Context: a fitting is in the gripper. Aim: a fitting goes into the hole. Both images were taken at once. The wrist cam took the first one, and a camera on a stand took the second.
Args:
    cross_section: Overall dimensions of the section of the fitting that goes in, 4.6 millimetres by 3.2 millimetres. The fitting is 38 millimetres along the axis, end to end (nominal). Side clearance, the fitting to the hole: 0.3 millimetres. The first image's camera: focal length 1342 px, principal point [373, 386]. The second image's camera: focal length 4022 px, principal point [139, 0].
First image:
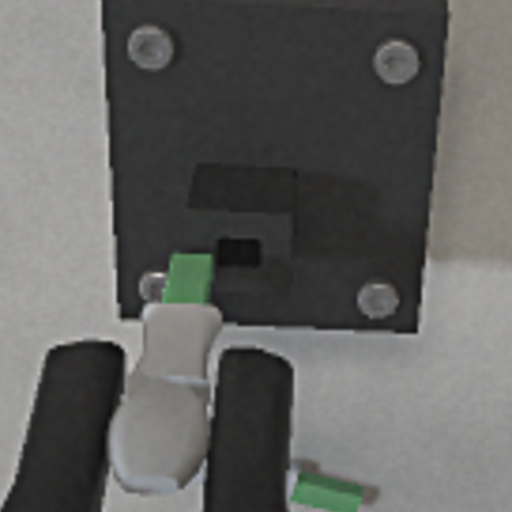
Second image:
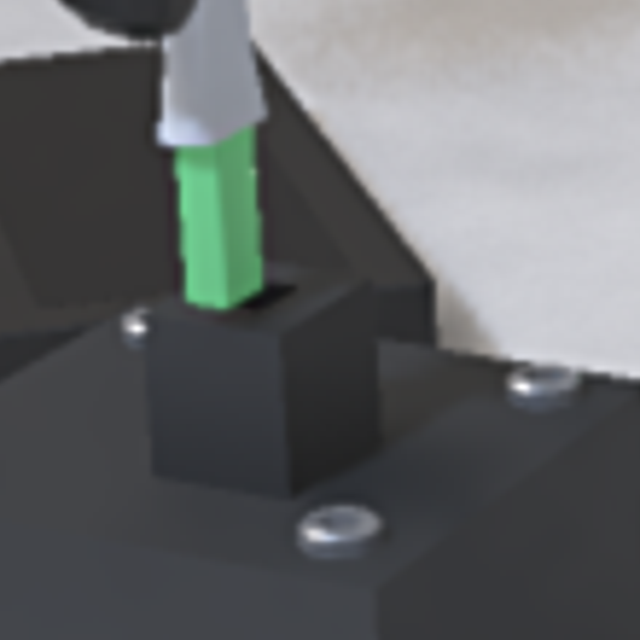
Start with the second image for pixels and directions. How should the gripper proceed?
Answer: Move the fitting 2.1 mm to the right and 4.7 mm further from the camera. Then guide it straight in.
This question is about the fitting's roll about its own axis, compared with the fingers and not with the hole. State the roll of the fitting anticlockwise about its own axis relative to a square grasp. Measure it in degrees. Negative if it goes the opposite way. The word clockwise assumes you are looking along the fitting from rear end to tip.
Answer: 0
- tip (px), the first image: [192, 265]
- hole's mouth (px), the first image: [238, 253]
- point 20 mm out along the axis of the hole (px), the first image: [224, 352]
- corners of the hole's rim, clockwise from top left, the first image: [216, 237], [262, 239], [261, 268], [216, 266]
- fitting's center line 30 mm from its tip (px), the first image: [161, 427]
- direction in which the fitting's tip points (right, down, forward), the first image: [-0.01, -0.59, 0.81]
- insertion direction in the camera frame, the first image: [-0.01, -0.59, 0.81]
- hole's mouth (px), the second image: [257, 295]
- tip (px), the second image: [225, 294]
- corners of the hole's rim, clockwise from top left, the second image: [211, 304], [253, 279], [302, 286], [261, 311]
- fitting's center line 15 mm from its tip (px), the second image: [209, 71]
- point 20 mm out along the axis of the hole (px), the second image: [237, 1]
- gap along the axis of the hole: 1.8 mm
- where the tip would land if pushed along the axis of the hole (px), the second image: [227, 321]
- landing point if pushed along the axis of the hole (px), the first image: [194, 257]
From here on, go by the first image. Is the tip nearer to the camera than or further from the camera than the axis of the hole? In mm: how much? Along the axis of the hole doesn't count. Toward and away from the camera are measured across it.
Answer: further, 1.6 mm
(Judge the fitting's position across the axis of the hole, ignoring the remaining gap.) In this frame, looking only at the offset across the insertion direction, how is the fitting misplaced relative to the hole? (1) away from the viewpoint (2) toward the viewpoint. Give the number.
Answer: 1
